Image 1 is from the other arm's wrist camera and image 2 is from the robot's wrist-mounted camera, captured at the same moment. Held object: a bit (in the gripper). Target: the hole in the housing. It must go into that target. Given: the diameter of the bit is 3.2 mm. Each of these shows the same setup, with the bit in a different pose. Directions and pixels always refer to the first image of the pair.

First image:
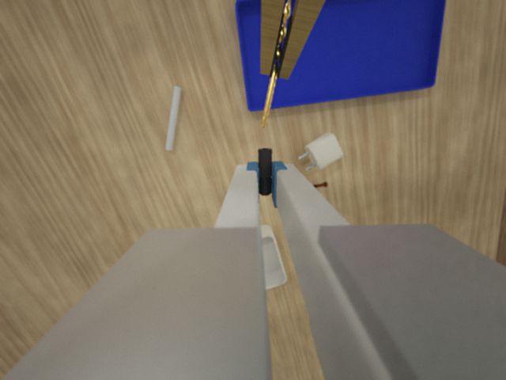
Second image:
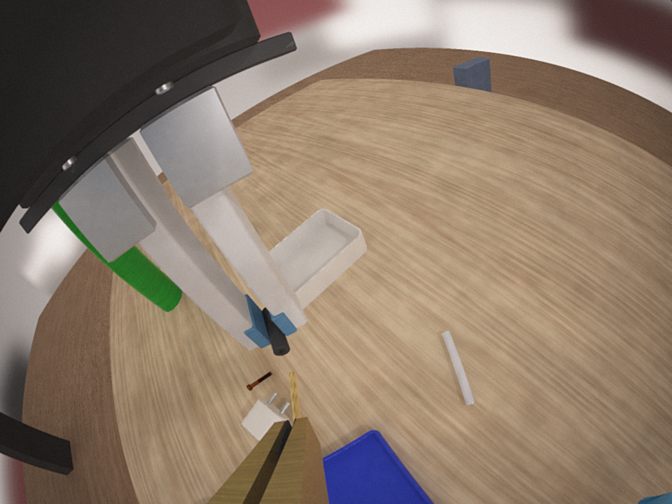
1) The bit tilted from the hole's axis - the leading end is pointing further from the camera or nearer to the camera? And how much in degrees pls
further, 3°
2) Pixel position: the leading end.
(263, 127)
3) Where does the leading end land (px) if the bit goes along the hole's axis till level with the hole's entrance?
(263, 148)

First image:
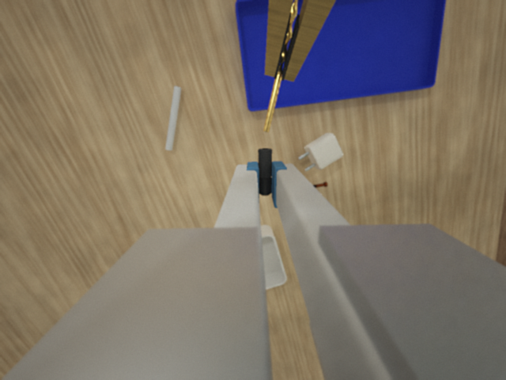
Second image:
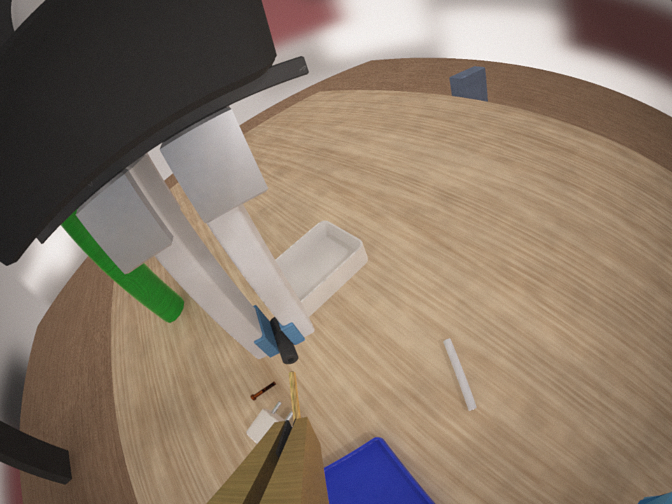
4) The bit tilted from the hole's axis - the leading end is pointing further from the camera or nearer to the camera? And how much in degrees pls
0°
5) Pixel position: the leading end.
(266, 131)
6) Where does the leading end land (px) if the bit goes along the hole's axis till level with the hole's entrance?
(266, 150)

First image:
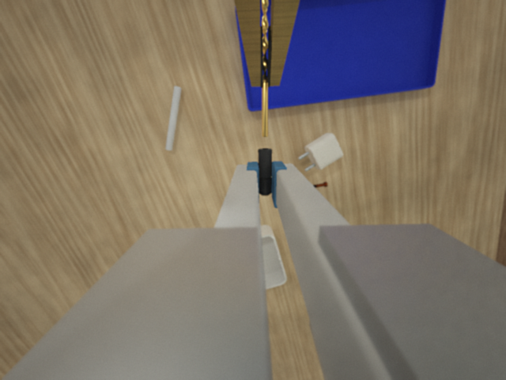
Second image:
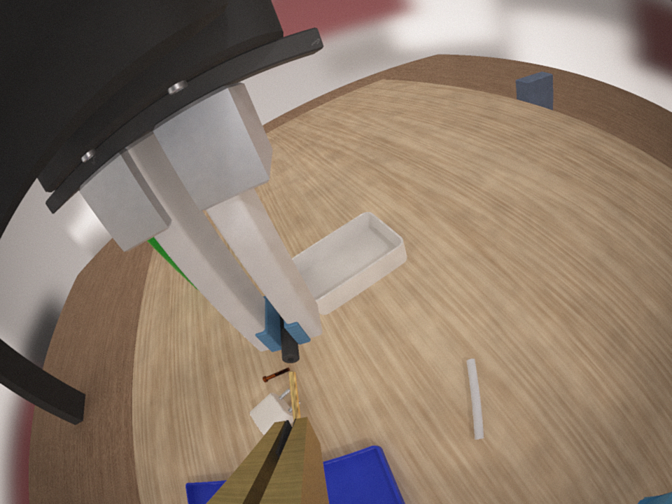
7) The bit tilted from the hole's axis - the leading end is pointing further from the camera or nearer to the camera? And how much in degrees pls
0°
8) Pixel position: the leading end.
(265, 136)
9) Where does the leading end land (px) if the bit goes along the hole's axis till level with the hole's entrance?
(265, 149)
